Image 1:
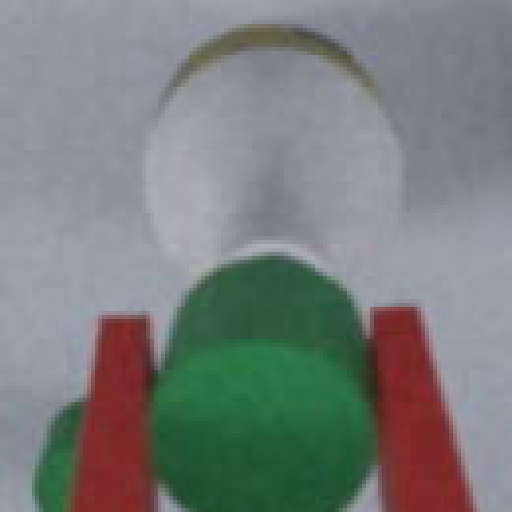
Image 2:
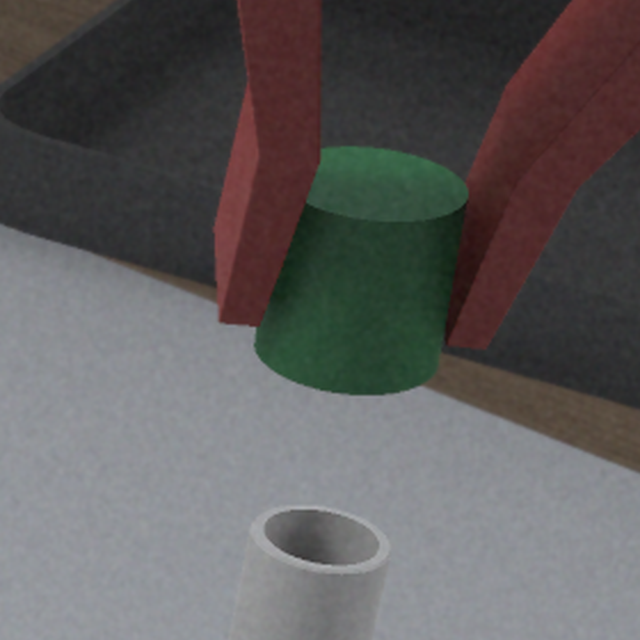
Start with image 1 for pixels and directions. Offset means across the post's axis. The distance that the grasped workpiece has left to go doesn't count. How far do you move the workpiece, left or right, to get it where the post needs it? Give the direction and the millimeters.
1 mm right

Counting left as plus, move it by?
-1 mm

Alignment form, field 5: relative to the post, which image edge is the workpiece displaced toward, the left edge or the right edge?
Left edge

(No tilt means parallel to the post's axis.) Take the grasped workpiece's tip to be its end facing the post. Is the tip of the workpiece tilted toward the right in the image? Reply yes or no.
yes

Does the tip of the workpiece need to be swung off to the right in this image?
No.

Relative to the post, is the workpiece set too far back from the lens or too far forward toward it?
Too far forward toward the lens, 4 mm.

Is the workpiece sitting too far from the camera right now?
No
